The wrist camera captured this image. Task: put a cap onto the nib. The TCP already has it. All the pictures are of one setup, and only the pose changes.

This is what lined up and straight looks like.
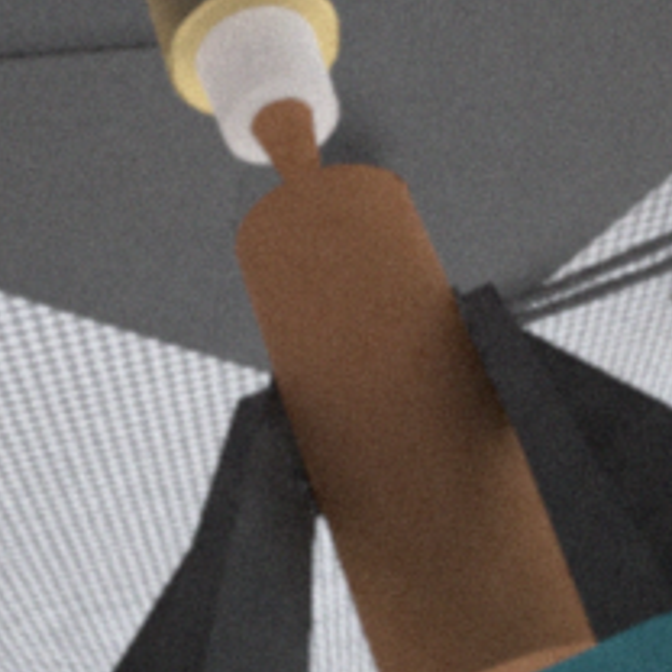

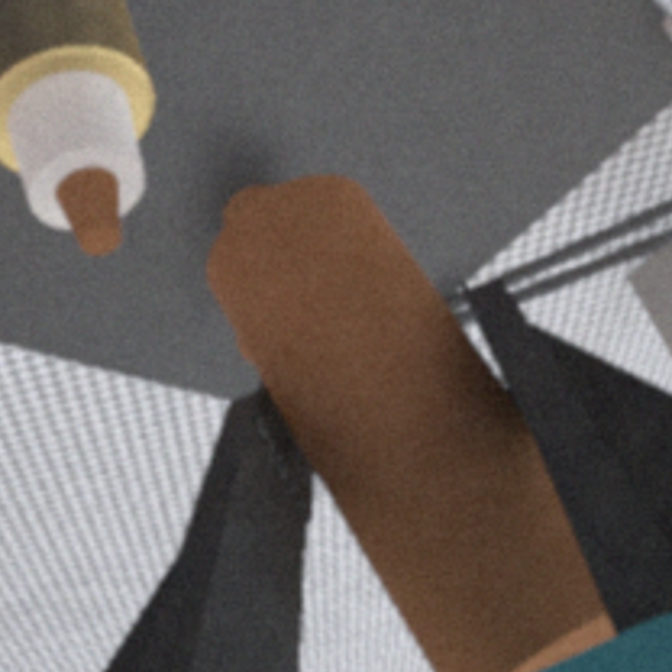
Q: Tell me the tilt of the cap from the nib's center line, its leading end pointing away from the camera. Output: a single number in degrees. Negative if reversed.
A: +2
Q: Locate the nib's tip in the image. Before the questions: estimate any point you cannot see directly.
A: [101, 241]

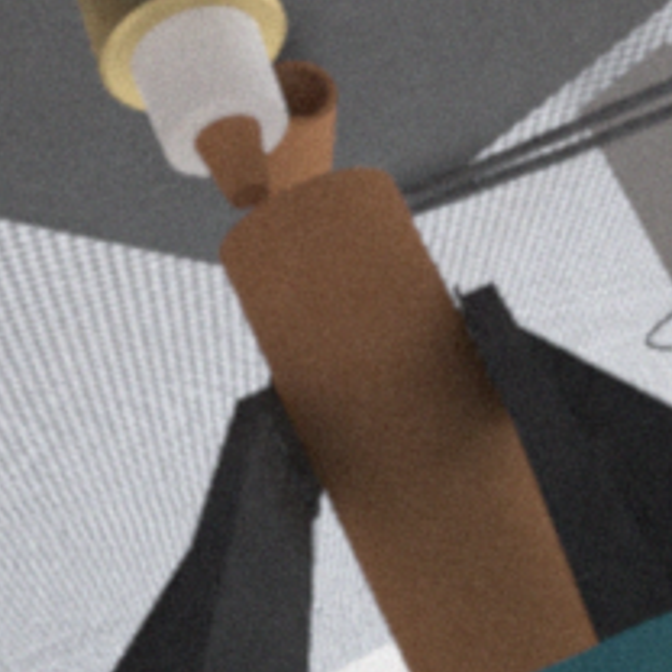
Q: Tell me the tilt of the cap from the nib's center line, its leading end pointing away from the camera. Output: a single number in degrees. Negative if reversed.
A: -8
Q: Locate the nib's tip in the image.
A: [250, 196]
